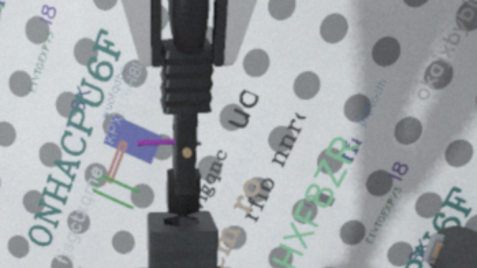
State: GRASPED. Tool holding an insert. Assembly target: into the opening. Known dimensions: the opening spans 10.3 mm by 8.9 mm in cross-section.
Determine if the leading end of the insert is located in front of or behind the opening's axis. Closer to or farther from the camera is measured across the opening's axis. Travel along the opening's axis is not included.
Behind
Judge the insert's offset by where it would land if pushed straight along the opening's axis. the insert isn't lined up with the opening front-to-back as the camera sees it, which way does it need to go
forward, toward the camera
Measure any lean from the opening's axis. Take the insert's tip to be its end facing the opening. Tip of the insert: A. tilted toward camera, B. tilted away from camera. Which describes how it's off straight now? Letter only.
B
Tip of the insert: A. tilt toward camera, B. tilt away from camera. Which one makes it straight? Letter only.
A
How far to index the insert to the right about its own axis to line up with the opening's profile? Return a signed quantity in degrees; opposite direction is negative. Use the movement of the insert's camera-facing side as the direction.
-1
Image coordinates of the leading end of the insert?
(182, 208)
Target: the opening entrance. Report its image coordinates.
(181, 221)
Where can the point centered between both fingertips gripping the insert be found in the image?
(186, 62)
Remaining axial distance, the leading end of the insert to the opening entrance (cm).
0.21 cm
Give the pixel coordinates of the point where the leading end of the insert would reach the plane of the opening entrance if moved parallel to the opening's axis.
(182, 216)
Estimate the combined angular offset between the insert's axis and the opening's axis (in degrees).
11
